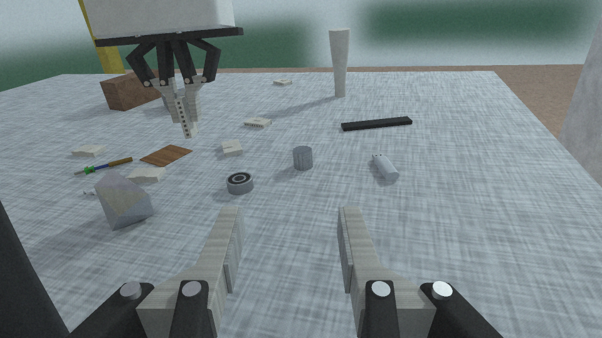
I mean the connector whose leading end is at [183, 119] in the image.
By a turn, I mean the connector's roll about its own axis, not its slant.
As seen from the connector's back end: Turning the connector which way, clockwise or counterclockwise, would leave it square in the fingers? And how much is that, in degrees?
Counterclockwise, 4°
